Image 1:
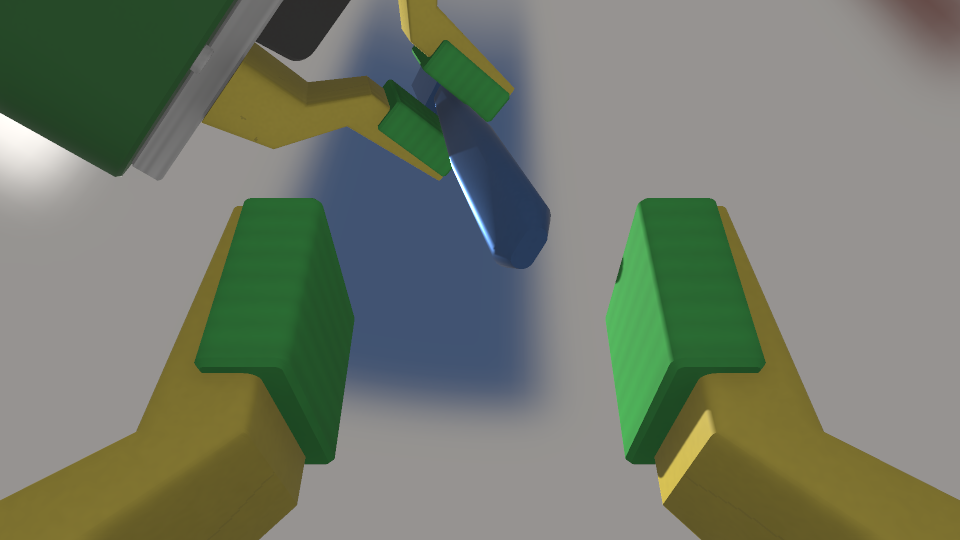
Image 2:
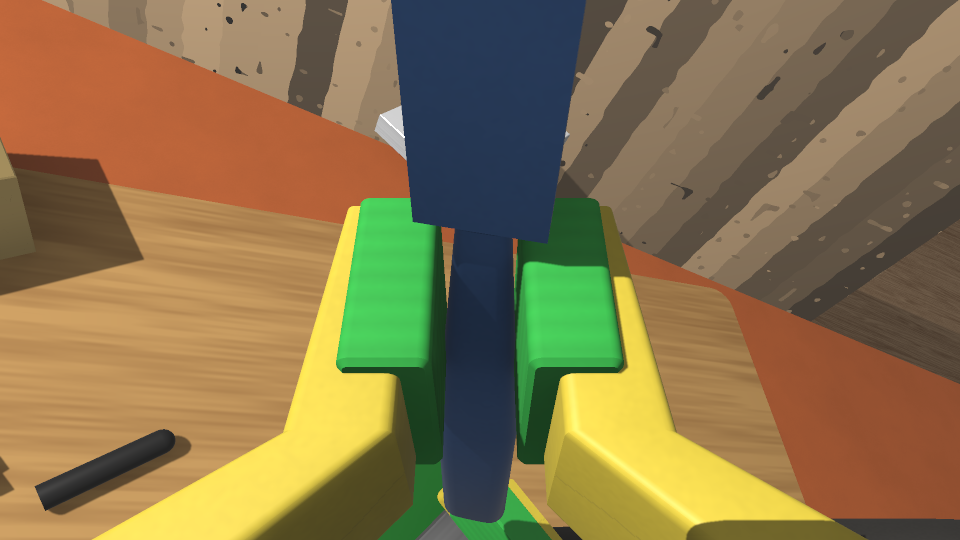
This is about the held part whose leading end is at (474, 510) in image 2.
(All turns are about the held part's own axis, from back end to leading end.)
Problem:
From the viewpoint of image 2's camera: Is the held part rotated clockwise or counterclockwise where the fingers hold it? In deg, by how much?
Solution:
11 degrees clockwise
